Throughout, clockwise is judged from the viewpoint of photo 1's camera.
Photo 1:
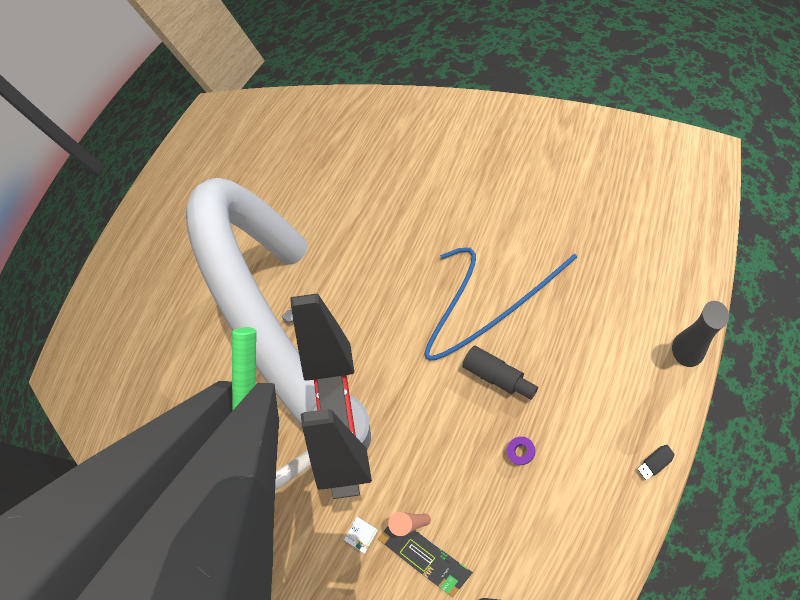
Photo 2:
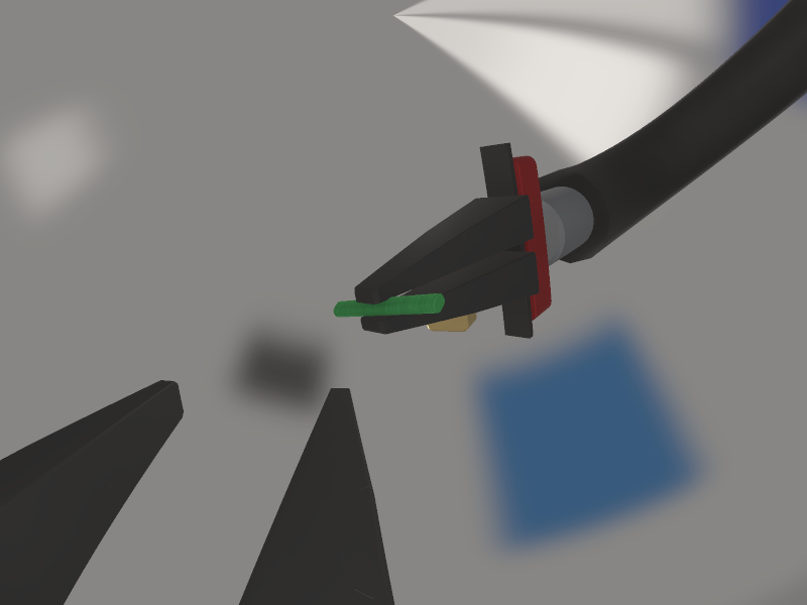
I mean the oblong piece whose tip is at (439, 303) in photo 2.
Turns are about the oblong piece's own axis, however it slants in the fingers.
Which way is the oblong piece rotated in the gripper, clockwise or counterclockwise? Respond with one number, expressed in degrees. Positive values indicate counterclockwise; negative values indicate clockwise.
-28
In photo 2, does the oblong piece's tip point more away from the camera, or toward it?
Toward
